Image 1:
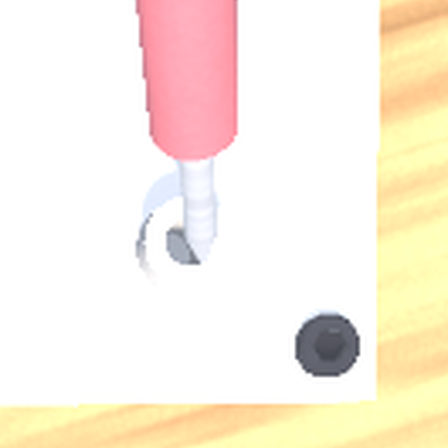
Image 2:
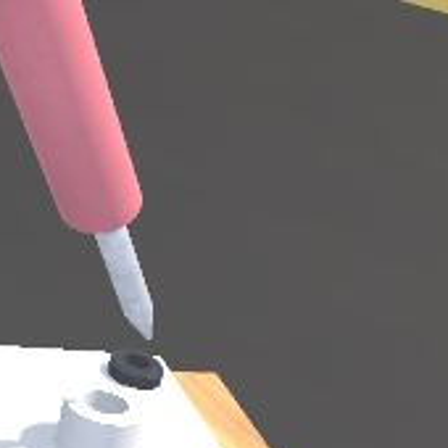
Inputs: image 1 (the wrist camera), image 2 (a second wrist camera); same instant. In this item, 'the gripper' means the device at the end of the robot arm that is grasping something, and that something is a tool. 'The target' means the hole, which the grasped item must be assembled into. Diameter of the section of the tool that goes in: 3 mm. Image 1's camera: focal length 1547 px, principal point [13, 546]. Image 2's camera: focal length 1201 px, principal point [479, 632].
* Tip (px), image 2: [148, 338]
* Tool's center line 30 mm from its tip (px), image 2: [64, 100]
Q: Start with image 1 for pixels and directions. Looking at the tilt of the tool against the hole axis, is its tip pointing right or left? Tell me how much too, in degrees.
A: Right, 12.4°
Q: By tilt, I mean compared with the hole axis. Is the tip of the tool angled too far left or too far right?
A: Too far right
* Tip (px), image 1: [203, 263]
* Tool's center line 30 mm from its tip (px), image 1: [187, 24]
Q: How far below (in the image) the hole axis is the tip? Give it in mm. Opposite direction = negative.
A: 3.0
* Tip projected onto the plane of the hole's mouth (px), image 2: [133, 404]
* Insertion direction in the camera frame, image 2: [-0.36, 0.75, 0.56]
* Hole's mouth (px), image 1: [188, 241]
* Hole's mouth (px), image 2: [105, 402]
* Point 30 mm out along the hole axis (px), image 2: [165, 130]
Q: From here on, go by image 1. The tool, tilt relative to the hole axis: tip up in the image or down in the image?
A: Down
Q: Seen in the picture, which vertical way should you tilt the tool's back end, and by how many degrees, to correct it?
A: Down, 30.3°
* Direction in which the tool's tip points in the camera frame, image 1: [0.15, 0.44, 0.88]
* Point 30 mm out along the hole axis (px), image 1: [261, 194]
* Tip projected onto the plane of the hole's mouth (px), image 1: [186, 272]
